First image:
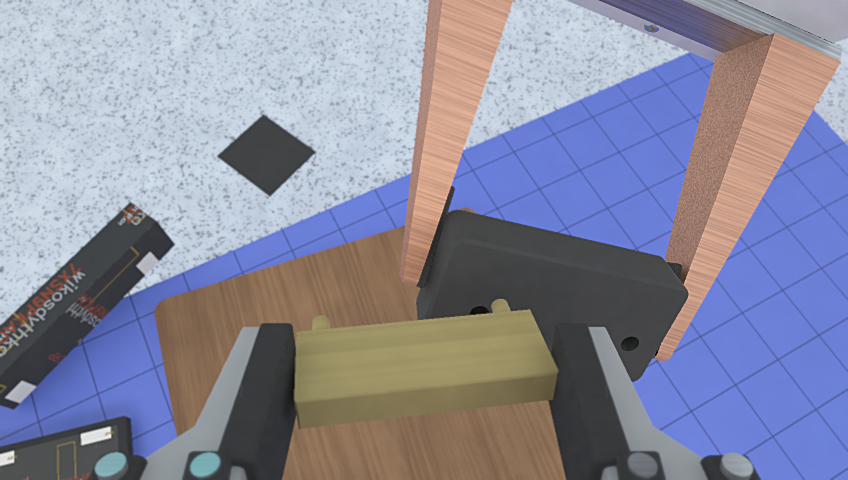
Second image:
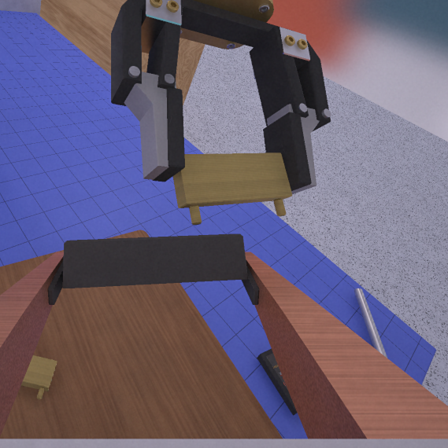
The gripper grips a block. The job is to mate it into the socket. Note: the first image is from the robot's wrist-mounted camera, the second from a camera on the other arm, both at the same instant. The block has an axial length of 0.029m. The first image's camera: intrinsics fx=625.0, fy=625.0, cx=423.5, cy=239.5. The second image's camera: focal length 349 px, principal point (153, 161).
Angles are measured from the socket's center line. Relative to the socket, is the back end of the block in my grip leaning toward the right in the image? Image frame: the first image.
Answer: Yes

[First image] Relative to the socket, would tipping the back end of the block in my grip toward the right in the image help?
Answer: No

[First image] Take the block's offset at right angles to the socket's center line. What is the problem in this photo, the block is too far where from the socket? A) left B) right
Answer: A

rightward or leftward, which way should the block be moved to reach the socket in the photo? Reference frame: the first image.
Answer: rightward

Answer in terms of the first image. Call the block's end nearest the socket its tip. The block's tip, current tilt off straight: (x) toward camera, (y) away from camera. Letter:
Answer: x

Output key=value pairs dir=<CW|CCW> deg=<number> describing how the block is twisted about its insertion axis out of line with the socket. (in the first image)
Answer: dir=CCW deg=16

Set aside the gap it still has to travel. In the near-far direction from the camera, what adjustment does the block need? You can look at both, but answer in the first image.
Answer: Move it farther from the camera.

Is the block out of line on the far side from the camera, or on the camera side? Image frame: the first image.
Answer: On the camera side, 21.5 mm.

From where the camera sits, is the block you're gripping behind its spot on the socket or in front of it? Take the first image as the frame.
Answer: In front
